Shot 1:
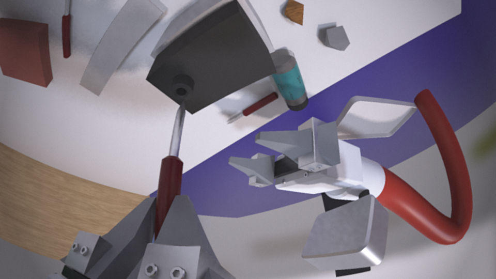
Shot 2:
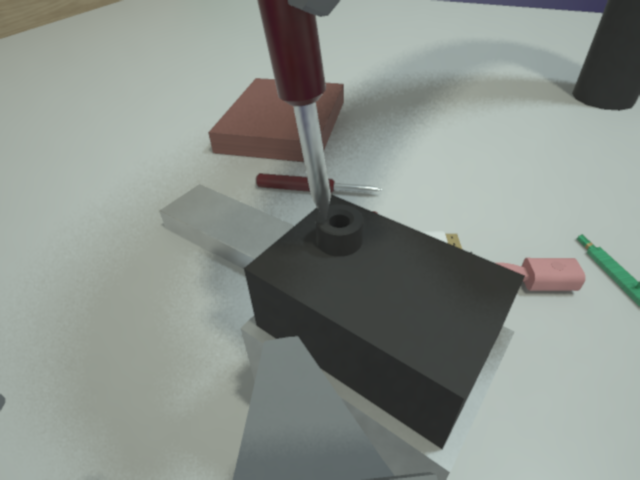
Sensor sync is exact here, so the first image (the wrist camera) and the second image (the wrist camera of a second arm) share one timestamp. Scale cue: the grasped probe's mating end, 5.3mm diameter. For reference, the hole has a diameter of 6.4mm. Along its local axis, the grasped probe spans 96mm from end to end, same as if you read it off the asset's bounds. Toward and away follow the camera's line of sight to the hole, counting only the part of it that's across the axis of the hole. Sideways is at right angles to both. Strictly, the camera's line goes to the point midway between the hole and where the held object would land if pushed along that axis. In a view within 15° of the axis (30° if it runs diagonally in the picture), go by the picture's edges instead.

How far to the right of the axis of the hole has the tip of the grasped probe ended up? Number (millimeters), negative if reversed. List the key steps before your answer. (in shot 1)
Leading end at [183, 101], hole at [180, 93]
Gap along the axis ≈ 1.9 mm
Pushed straight in, it lands at [184, 98]
Its miss has a component of 4.2 px right
Scale that way ≈ 1.67 px/mm
Offset = 4.2 / 1.67 = 2.5 mm
Answer: 2.5
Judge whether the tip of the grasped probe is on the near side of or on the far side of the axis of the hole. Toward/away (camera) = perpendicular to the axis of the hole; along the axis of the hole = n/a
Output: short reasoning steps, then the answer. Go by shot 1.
Shot 1: leading end at [183, 101], hole at [180, 93]
Shot 2: leading end at [325, 219], hole at [339, 218]
Let g be the gap along the axis, d the offset away from shot 1's camera, and s the offset to the right in shot 1
s ≈ 2.5 mm
In shot 1 it looks 4.3 mm out along the axis: 0.69 g + 0.72 d - 0.01 s = 4.3
In shot 2 it looks -4.1 mm across the axis (right is positive): -1.0 d + 0.04 s = -4.1
Solving: g = 1.9 mm, d = 4.2 mm
Answer: far side
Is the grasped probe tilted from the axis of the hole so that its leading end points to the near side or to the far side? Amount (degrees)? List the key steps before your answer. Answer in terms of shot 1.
If it were straight, the grasped probe would be seen about 46° from end-on
It's seen about 53° from end-on
Its rear end leans 53 - 46 = 7° to the far side, so its leading end points to the near side
Answer: 7° to the near side
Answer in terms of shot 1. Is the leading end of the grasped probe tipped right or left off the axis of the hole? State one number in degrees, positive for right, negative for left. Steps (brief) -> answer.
Leading end at [183, 101]
50 mm back along its center line: [169, 186]
If it were straight, that would be at [173, 184]
The difference has a component of 4.2 px left
At about 2.14 px/mm, that's 4.2 / 2.14 = 2.0 mm
Its rear end leans asin(2.0 / 50) = 2° that way, so its leading end points right
Answer: 2
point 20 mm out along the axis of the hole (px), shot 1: [175, 120]
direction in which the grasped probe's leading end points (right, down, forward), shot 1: [-0.02, -0.90, 0.43]
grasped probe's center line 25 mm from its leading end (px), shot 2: [311, 140]
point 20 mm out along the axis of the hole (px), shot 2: [339, 159]
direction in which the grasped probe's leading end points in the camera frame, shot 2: [0.14, 0.77, 0.63]
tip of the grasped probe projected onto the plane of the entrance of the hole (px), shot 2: [325, 224]
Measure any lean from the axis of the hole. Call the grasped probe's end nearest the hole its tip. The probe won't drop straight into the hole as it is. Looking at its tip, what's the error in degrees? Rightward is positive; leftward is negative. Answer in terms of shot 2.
+7°
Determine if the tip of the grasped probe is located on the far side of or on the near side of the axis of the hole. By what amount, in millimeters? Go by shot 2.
2.6 mm to the near side
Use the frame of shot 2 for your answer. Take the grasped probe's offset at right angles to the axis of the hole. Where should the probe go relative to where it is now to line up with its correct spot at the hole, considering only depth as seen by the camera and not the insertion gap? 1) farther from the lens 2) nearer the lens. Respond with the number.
1
